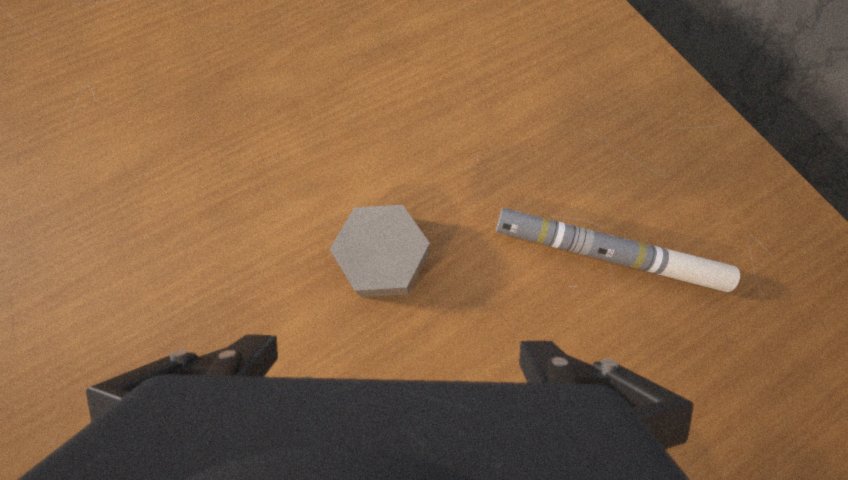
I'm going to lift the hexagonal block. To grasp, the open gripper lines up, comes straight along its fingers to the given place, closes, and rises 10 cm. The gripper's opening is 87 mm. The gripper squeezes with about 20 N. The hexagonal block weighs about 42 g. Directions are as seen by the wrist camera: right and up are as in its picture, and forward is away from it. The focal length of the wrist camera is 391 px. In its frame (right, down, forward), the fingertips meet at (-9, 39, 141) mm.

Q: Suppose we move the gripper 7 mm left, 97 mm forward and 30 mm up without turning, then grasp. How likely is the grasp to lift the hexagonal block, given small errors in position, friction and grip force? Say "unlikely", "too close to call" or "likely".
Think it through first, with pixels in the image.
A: Open fingertips: (325, 254) and (468, 257)
Their height above the table: 9 mm
Way in: clear.
The fingers overlap it by 17 mm from their tips.
Width at the pads: 56 mm
Once gripped, the pads press on it about 10° from head-on.
Weight: about 42 g
Center of mass: (381, 251)
The pads can hold that.
Answer: likely
